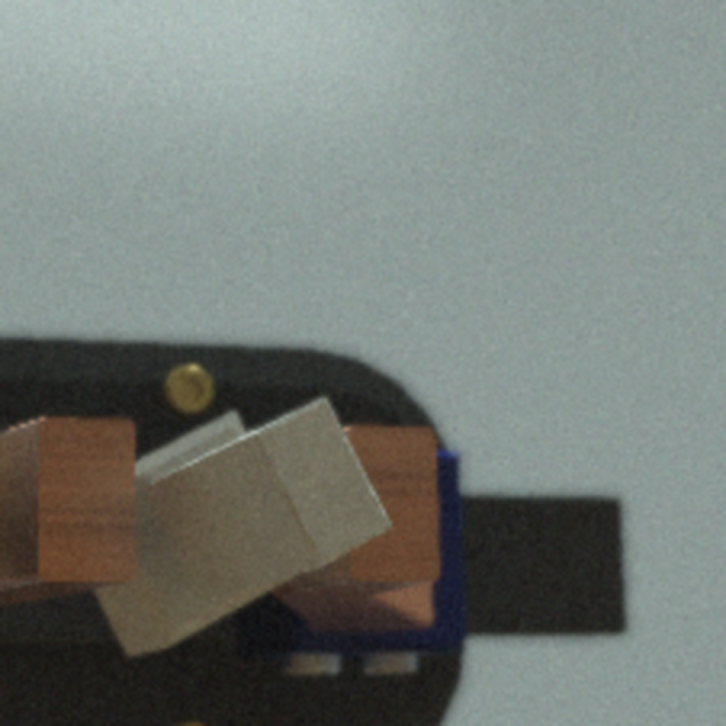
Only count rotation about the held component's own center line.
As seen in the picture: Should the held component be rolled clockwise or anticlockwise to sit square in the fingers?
clockwise
